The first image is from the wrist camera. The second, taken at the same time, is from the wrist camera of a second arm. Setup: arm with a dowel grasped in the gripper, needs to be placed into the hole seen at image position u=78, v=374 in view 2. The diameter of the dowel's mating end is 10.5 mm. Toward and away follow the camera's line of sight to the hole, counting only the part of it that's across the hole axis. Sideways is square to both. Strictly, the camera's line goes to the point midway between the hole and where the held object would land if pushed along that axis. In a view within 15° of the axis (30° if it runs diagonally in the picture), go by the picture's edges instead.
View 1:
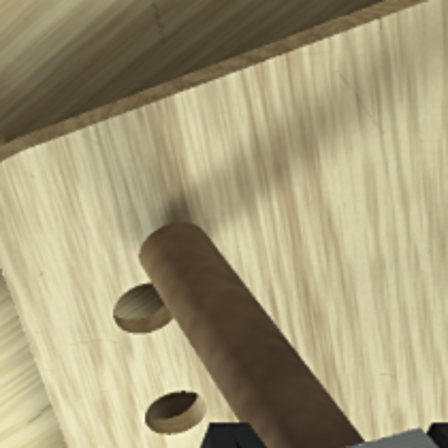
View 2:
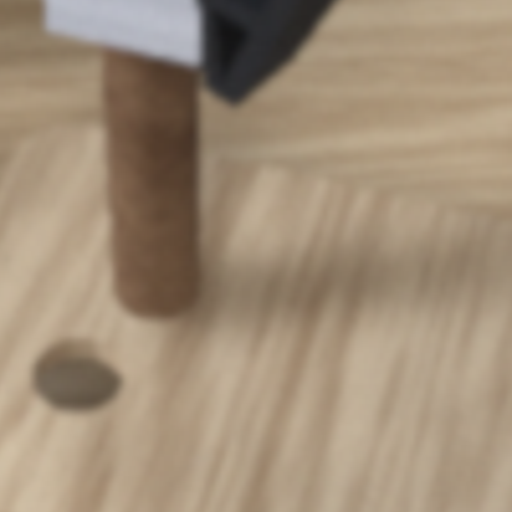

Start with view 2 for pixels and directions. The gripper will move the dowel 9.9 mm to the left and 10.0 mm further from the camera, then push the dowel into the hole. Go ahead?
No. That move goes the wrong way. Move the dowel 9.9 mm to the left and 10.0 mm nearer to the camera. Then push it straight in.
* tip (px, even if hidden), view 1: (171, 247)
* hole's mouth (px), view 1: (146, 308)
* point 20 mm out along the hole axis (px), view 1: (195, 393)
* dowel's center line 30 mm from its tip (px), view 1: (262, 378)
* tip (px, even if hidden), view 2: (156, 290)
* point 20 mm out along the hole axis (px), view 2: (68, 268)
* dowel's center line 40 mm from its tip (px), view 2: (150, 57)
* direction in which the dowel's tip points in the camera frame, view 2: [-0.07, 0.71, 0.70]
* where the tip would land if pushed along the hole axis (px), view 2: (157, 302)
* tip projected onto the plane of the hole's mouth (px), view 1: (165, 238)

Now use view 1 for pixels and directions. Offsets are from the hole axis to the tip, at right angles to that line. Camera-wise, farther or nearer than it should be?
Nearer

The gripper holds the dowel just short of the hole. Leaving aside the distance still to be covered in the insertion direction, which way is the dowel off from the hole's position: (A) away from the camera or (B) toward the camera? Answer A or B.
B
